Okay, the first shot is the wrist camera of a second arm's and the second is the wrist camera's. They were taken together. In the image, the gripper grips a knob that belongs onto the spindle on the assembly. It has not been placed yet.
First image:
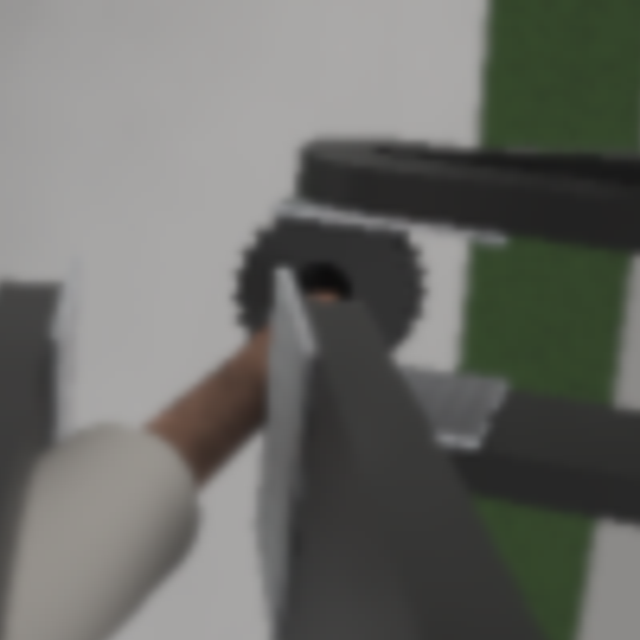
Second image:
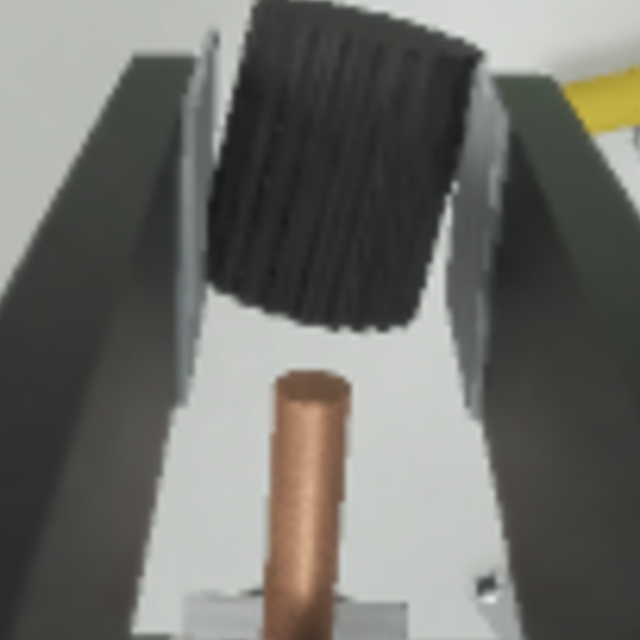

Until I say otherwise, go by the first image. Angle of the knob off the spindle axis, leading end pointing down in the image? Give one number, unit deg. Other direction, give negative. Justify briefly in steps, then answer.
Leading end at [320, 294]
20 mm back along its center line: [346, 285]
If it were straight, that would be at [364, 257]
The difference has a component of 29.1 px down in the image
At about 8.38 px/mm, that's 29.1 / 8.38 = 3.5 mm
Its rear end leans asin(3.5 / 20) = 10° that way, so its leading end points up in the image
Answer: -10

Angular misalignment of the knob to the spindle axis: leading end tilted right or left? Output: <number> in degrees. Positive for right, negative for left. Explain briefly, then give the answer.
Leading end at [320, 294]
20 mm back along its center line: [346, 285]
If it were straight, that would be at [364, 257]
The difference has a component of 16.7 px left
At about 8.33 px/mm, that's 16.7 / 8.33 = 2.0 mm
Its rear end leans asin(2.0 / 20) = 6° that way, so its leading end points right
Answer: 6

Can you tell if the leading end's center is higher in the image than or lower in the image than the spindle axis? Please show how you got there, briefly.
Leading end at [320, 294], spindle at [321, 325]
Gap along the axis ≈ 8.0 mm
Pushed straight on, it lands at [299, 311]
Its miss has a component of 11.8 px up in the image
Scale that way ≈ 9.78 px/mm
Offset = 11.8 / 9.78 = 1.2 mm
Answer: Higher
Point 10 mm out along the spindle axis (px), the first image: [345, 303]
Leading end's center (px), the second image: [305, 287]
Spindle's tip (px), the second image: [312, 386]
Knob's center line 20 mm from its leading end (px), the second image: [362, 57]
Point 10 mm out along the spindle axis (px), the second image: [319, 277]
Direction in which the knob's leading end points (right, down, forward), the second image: [-0.23, 0.95, 0.19]
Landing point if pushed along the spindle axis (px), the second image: [300, 373]

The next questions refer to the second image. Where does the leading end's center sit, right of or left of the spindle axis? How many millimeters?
Left, 1.1 mm
